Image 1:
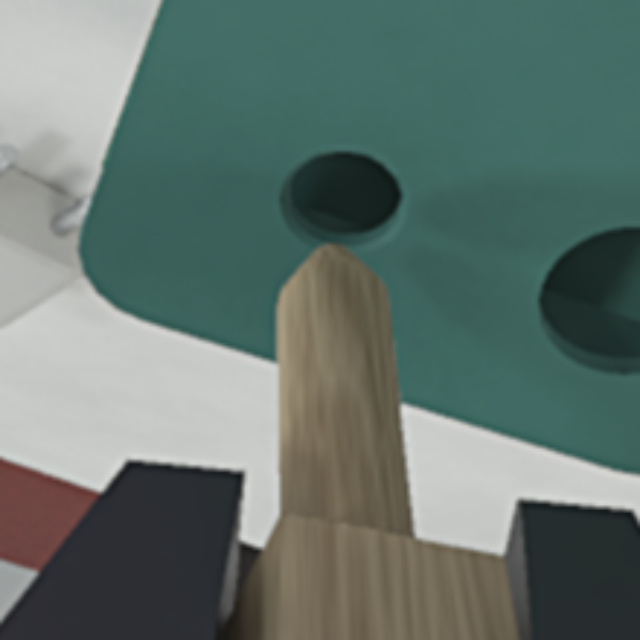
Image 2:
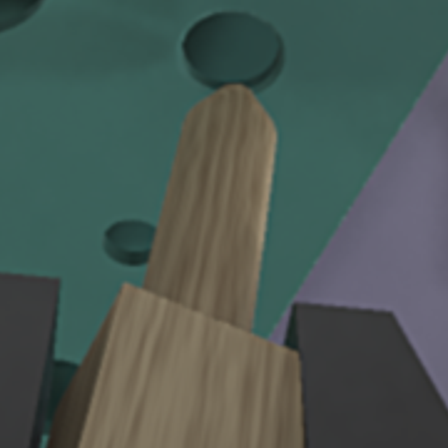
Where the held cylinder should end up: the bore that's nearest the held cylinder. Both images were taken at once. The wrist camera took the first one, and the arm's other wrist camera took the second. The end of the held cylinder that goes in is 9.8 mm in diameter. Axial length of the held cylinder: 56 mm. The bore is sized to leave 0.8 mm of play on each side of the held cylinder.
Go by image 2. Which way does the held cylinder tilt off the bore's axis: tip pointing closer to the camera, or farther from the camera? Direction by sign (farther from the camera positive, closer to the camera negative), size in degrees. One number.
1
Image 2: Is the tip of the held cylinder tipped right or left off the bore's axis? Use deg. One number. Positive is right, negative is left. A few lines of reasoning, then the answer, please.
Tip at (235, 99)
30 mm back along its center line: (194, 317)
If it were straight, that would be at (236, 324)
The difference has a component of 41.6 px left
At about 11.86 px/mm, that's 41.6 / 11.86 = 3.5 mm
Its tail end leans asin(3.5 / 30) = 7° that way, so its tip points right
Answer: 7
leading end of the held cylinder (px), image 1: (331, 261)
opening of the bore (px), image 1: (344, 203)
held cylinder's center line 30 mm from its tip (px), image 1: (346, 529)
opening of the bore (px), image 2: (230, 55)
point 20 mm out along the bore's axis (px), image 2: (229, 175)
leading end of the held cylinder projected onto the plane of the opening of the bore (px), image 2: (235, 52)
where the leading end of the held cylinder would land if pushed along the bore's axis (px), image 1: (338, 207)
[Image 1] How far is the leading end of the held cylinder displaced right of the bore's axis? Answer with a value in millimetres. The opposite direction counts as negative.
-0.5
